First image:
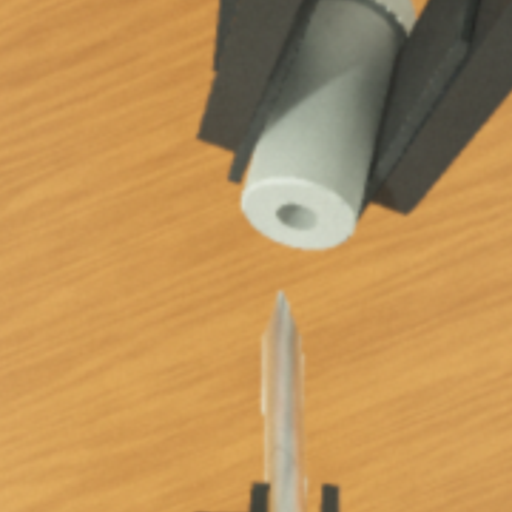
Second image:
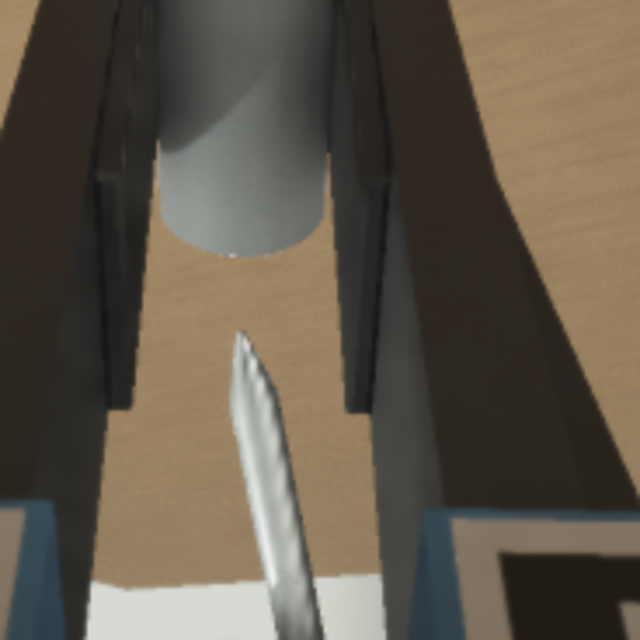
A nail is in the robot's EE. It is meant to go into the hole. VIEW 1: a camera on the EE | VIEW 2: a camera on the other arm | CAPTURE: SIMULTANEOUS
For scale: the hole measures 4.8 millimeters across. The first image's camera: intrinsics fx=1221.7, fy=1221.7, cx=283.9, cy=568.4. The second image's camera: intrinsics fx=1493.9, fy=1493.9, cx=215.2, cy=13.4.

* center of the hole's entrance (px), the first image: [297, 217]
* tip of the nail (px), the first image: [280, 293]
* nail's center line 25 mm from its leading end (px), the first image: [286, 497]
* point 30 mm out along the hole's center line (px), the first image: [235, 464]
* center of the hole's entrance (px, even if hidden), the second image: [242, 207]
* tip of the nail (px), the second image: [240, 330]
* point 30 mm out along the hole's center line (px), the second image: [239, 478]
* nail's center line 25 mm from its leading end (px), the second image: [291, 589]
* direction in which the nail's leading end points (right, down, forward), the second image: [-0.18, -0.94, -0.29]
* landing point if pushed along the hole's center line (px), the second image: [241, 224]
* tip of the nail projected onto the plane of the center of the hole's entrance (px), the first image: [302, 207]
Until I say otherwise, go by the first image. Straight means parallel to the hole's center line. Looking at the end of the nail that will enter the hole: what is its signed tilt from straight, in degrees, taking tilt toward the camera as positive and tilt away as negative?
-12°
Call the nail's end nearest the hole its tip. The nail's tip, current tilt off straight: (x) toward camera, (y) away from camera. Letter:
y
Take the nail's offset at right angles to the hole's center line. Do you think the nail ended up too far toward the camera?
Yes
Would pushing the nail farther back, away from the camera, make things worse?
No
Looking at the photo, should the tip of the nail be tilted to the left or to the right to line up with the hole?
To the right.
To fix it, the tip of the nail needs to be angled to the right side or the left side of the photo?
It needs to be angled to the right side.
